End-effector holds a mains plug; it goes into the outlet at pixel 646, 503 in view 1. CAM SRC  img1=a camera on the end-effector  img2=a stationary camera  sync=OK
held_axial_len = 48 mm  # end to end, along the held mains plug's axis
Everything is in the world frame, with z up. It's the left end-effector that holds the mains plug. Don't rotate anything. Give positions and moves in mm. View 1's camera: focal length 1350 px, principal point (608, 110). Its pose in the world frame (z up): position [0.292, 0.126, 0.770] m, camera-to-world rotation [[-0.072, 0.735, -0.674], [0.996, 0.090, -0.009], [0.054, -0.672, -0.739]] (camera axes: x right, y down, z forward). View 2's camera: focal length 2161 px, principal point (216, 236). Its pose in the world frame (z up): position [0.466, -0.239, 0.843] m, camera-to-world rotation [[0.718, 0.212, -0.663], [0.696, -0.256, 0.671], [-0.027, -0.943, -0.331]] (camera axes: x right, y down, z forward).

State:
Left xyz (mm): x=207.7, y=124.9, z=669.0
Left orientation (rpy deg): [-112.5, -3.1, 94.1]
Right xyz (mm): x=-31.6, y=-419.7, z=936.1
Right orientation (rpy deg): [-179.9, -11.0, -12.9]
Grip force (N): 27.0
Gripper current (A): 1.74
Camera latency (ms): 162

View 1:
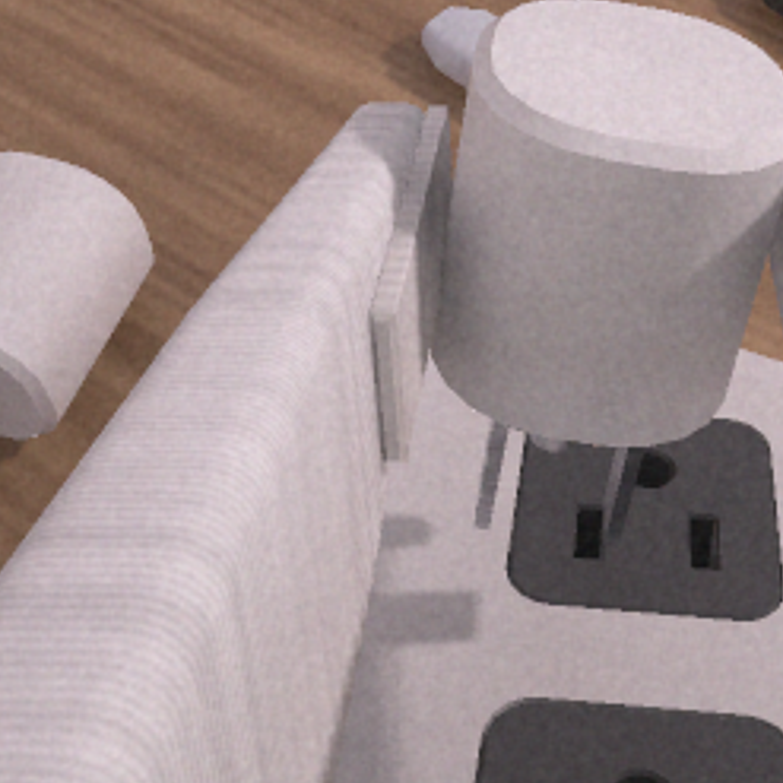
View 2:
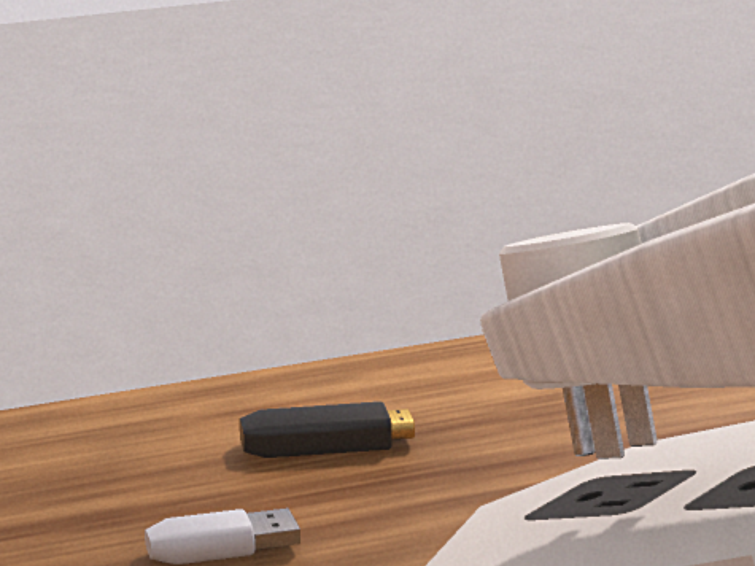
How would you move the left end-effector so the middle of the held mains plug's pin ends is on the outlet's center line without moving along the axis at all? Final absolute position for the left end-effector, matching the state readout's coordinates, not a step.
x=196.8, y=135.8, z=664.8

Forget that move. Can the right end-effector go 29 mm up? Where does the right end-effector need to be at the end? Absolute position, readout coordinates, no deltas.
x=-31.6, y=-419.7, z=965.1

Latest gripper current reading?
1.74 A
